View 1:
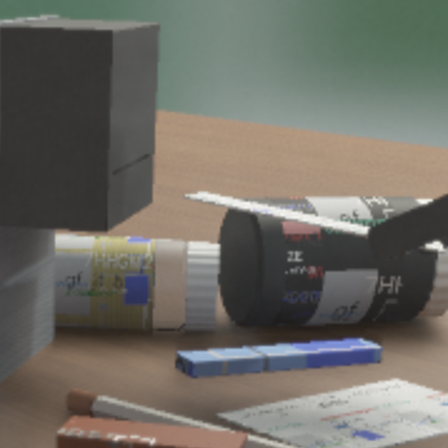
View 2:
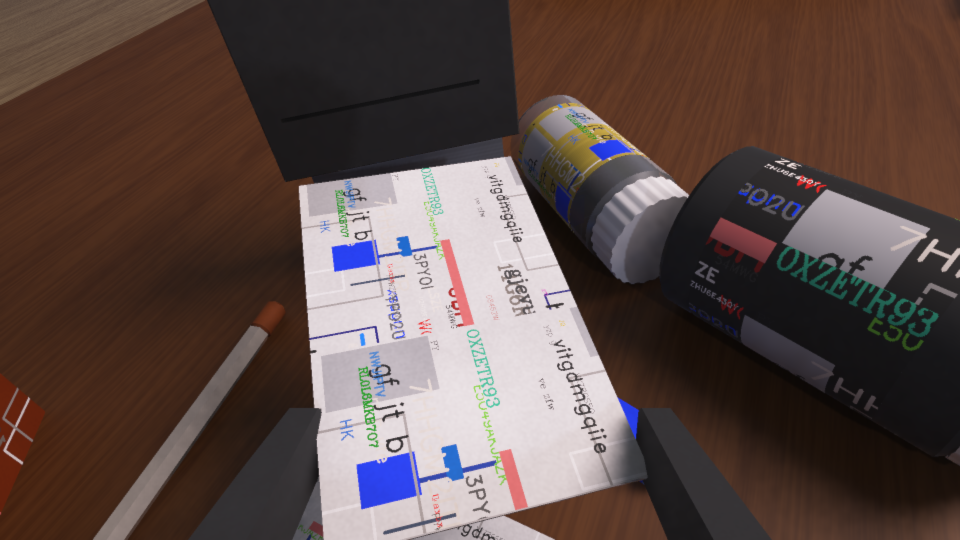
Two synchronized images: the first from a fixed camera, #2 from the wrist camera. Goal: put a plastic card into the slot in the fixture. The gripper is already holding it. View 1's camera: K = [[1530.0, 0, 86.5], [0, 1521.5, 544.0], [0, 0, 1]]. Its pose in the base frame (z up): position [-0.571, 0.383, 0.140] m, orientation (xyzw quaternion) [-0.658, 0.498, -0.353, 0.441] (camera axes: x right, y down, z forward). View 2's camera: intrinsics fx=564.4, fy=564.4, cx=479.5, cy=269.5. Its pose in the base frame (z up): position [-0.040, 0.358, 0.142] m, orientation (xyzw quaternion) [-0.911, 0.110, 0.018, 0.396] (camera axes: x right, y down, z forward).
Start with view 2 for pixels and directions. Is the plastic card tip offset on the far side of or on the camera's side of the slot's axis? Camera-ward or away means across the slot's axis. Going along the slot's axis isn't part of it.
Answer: far side
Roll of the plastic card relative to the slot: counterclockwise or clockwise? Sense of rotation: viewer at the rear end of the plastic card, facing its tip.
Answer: clockwise
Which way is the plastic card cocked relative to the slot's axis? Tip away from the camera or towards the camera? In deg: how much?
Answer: towards, 8°
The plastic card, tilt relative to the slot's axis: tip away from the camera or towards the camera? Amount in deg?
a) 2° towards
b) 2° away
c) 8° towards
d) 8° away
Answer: c
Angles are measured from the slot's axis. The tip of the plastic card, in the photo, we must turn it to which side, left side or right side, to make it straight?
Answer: right
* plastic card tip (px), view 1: (193, 195)
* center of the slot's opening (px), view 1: (131, 164)
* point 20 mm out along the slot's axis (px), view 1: (188, 167)
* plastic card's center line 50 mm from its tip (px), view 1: (336, 225)
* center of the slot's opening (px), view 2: (381, 101)
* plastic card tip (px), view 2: (408, 171)
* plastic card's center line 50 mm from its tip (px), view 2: (449, 332)
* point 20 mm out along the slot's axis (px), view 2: (386, 137)
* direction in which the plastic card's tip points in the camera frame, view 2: [-0.24, -0.75, 0.61]
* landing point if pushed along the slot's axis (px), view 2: (401, 130)
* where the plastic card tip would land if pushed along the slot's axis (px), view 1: (132, 191)
